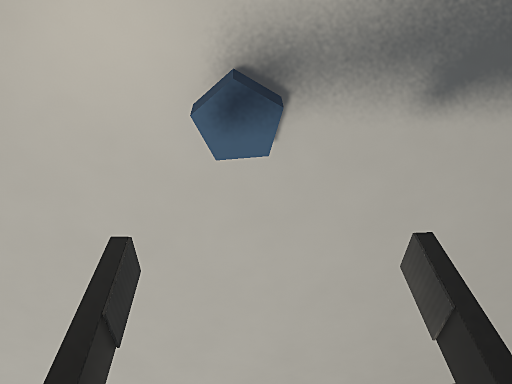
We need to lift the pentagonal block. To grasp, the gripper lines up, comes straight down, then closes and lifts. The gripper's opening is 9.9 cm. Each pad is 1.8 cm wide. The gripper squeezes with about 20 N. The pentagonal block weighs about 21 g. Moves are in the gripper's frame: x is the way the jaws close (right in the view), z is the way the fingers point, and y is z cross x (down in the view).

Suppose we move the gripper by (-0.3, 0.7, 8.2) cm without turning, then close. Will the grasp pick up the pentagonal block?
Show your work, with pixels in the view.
Open fingertips: (167, 151) and (344, 150)
Their height above the table: 1.9 cm
Way in: clear.
Between the pads: nothing. They close 0.5 cm short of it.
Answer: No

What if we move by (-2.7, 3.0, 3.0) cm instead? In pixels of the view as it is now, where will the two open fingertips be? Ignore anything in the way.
(106, 250) and (312, 247)

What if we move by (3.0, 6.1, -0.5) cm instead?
(226, 352) and (438, 347)

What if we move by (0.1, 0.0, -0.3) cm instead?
(136, 261) and (410, 257)
